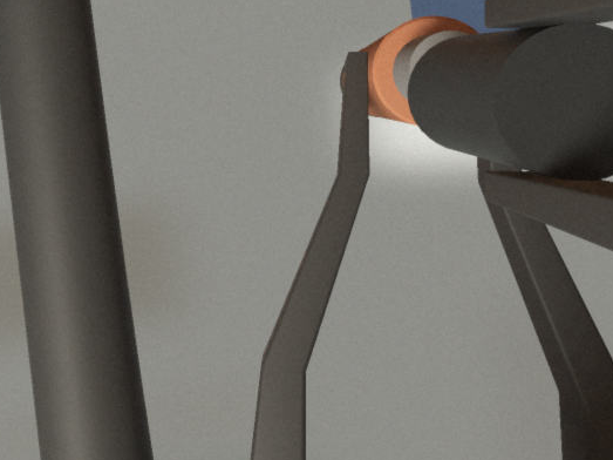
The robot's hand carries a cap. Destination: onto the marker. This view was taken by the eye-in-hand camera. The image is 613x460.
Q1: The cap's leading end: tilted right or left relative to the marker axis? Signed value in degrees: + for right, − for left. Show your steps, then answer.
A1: Leading end at (467, 93)
20 mm back along its center line: (536, 99)
If it were straight, that would be at (506, 92)
The difference has a component of 30.7 px right
At about 8.53 px/mm, that's 30.7 / 8.53 = 3.6 mm
Its back end leans asin(3.6 / 20) = 10° that way, so its leading end points left
So: -10

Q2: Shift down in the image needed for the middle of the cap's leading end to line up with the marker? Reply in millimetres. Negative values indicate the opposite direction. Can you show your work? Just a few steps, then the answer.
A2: Leading end at (467, 93), marker at (465, 66)
Gap along the axis ≈ 1.8 mm
Pushed straight on, it lands at (465, 93)
Its miss has a component of 27.8 px down in the image
Scale that way ≈ 5.99 px/mm
Offset = 27.8 / 5.99 = 4.6 mm
So: -4.6

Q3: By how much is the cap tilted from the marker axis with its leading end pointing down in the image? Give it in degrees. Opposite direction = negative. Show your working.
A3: Leading end at (467, 93)
20 mm back along its center line: (536, 99)
If it were straight, that would be at (506, 92)
The difference has a component of 6.2 px down in the image
At about 7.43 px/mm, that's 6.2 / 7.43 = 0.8 mm
Its back end leans asin(0.8 / 20) = 2° that way, so its leading end points up in the image
So: -2

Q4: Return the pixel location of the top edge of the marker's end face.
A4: (464, 52)

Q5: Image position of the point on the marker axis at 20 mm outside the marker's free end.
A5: (502, 59)
